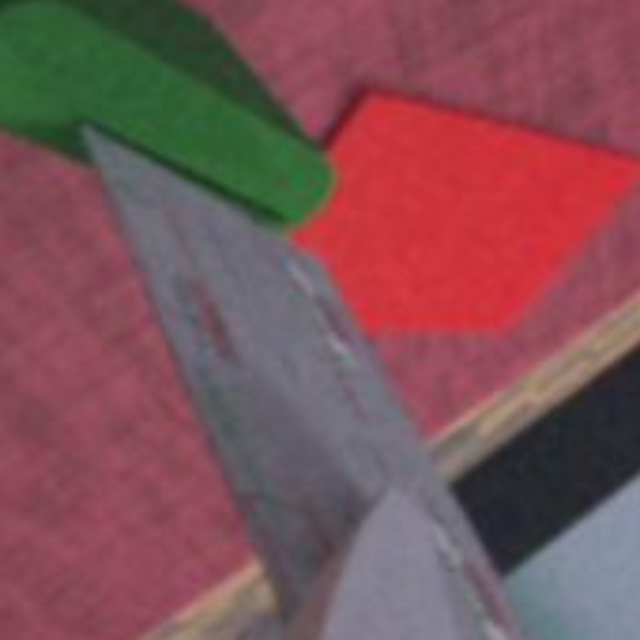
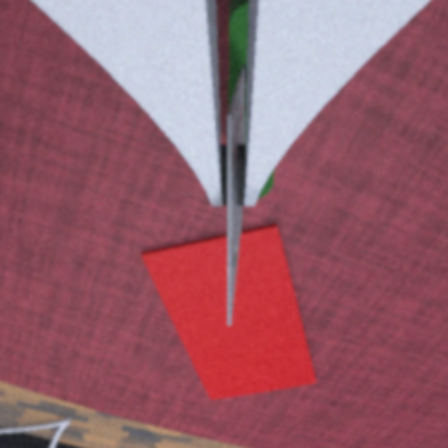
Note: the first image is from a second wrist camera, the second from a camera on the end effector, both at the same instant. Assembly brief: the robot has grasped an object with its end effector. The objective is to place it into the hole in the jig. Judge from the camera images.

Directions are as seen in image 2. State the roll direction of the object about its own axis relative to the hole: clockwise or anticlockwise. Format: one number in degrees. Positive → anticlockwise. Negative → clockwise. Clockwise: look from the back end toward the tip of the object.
1

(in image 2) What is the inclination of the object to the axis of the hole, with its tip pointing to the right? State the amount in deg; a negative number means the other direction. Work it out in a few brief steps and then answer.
Tip at (243, 136)
50 mm back along its center line: (237, 179)
If it were straight, that would be at (246, 208)
The difference has a component of 8.1 px to the left
At about 3.36 px/mm, that's 8.1 / 3.36 = 2.4 mm
Its back end leans asin(2.4 / 50) = 3° that way, so its tip points to the right
So: 3

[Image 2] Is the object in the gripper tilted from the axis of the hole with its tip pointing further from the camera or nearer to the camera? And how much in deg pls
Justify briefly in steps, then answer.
If it were straight, the object would be seen about 26° from end-on
It's seen about 15° from end-on
Its back end leans 26 - 15 = 11° nearer to the camera, so its tip points further from the camera
So: further, 11°

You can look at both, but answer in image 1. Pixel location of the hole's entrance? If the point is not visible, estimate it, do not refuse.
(192, 174)

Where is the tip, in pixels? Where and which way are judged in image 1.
(209, 197)

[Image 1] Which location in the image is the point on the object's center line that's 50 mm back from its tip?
(336, 450)

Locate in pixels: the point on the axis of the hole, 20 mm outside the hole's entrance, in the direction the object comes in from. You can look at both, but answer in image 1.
(256, 263)

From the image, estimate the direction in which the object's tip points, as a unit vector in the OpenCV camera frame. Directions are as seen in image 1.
[-0.42, -0.75, 0.51]

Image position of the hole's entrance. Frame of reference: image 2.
(243, 130)

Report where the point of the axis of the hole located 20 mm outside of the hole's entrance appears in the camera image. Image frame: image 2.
(244, 154)

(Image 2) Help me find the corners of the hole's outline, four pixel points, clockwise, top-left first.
(243, 67), (246, 67), (243, 187), (240, 187)

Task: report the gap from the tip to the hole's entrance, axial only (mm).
5.3 mm

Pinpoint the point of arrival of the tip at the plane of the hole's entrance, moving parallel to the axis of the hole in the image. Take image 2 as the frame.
(243, 130)

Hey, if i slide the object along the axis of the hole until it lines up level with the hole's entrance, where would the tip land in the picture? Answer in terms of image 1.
(192, 175)
